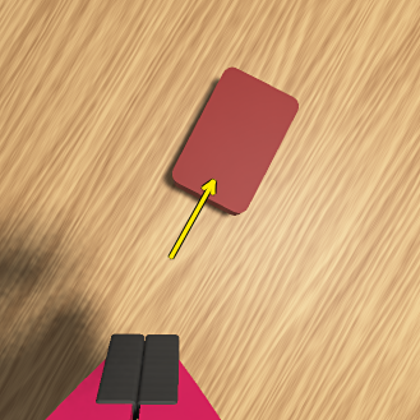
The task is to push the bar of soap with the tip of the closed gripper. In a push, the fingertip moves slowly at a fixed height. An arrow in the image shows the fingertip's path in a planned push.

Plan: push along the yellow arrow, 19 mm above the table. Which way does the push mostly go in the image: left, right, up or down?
up

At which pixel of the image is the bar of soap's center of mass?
[233, 144]

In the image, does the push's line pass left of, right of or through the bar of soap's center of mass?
Through it

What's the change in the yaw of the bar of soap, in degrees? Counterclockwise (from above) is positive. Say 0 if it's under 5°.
0
